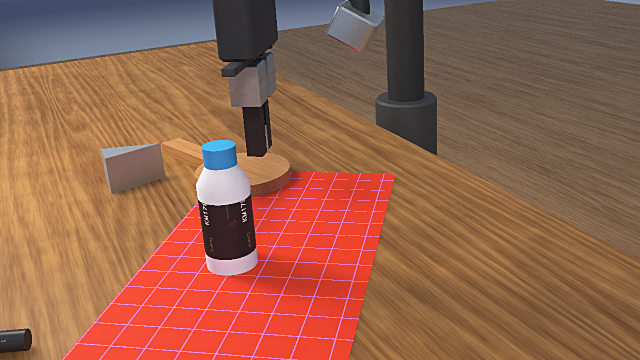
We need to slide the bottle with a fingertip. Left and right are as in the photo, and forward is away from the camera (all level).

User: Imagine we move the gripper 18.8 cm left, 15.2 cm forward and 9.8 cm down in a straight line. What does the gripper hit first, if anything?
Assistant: The bottle
